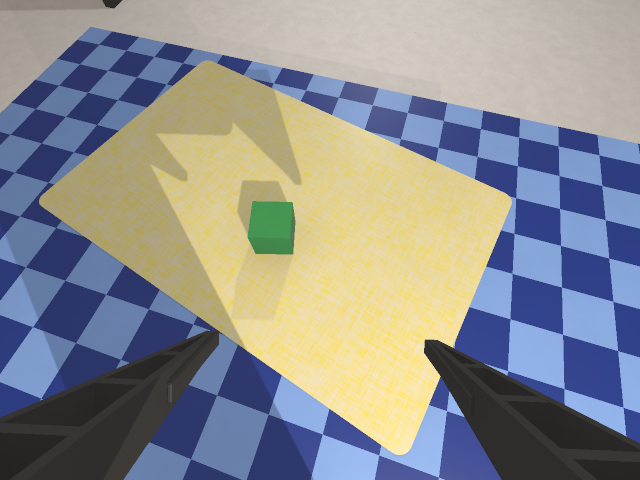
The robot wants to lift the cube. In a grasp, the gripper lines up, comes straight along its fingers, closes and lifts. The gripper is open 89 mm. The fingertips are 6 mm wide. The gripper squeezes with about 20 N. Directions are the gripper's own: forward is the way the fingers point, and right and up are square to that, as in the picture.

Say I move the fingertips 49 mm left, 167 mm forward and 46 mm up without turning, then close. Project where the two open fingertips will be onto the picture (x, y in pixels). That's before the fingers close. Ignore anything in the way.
(229, 220) and (320, 223)

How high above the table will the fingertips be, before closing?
17 mm

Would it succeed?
Yes.
